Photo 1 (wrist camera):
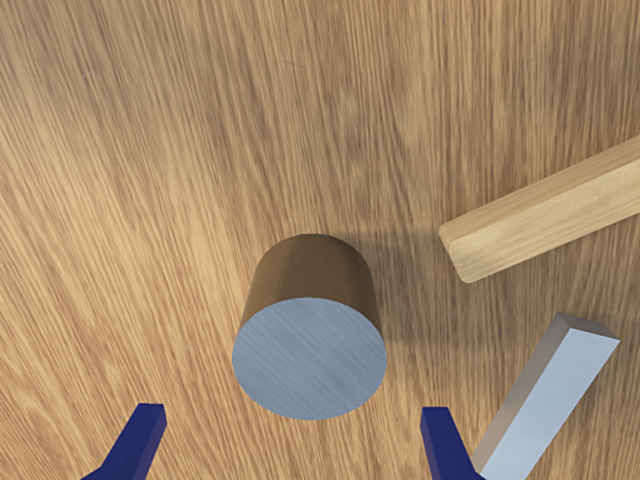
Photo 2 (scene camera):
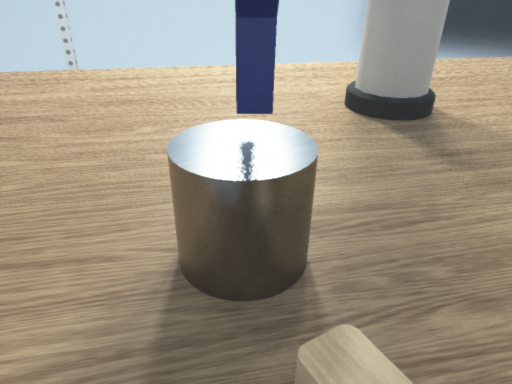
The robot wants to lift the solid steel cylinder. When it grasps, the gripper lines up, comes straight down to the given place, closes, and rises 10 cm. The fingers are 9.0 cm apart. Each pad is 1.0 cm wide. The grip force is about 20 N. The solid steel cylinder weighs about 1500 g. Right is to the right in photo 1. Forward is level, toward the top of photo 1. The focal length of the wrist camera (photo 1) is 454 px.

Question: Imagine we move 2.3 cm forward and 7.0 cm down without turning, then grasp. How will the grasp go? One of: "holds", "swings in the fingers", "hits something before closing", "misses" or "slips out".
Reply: slips out

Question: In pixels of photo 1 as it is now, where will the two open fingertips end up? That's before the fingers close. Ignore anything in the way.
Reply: (205, 263) and (395, 265)

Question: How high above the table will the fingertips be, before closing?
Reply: 2.0 cm

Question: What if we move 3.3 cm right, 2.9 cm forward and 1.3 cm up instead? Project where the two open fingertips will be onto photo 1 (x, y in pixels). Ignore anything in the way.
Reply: (249, 376) and (549, 379)

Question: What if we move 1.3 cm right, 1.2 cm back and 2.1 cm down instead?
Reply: (219, 395) and (441, 397)

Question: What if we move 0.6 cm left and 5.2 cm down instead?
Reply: (187, 327) and (384, 329)
